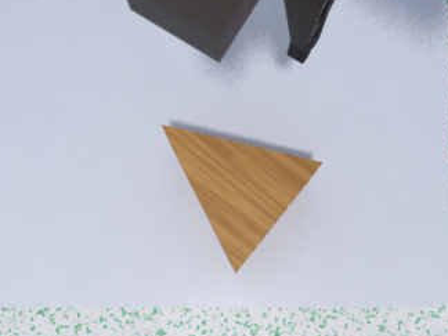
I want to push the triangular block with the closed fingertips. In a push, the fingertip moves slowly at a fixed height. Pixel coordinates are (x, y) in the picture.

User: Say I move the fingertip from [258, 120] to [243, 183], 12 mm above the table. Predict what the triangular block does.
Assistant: It slides along with almost no turn.
